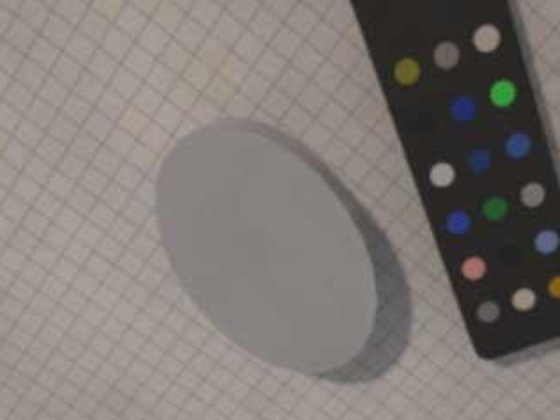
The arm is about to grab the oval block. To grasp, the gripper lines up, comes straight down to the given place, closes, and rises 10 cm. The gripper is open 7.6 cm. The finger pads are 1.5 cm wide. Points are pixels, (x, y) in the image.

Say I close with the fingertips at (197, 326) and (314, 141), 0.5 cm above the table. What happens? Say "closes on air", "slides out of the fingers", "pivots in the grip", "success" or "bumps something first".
success
